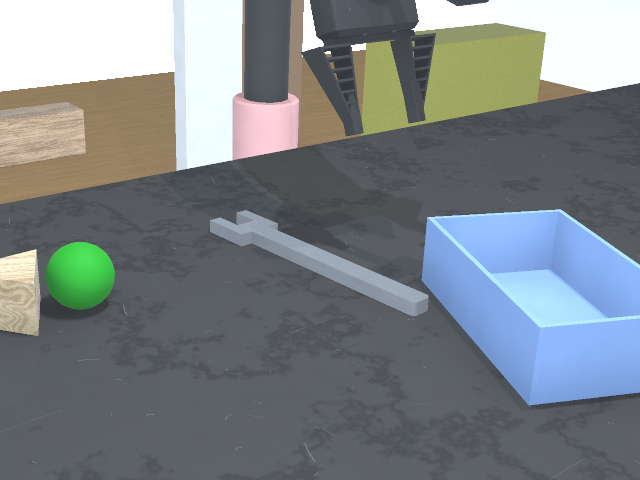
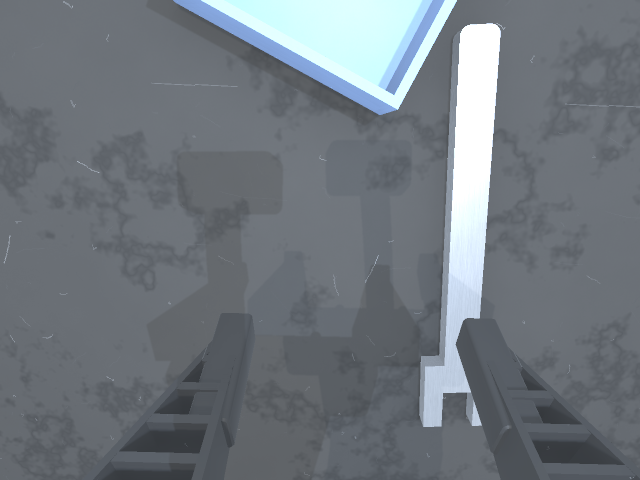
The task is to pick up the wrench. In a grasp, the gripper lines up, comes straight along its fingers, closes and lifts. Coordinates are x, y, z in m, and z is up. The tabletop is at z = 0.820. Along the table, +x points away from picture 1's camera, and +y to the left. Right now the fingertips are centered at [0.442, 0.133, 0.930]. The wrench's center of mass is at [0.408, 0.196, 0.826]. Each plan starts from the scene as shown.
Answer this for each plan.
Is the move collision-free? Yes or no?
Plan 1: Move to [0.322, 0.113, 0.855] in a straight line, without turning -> No
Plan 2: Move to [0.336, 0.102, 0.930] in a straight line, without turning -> Yes
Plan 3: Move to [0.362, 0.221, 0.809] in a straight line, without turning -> No
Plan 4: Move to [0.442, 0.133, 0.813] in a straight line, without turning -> No
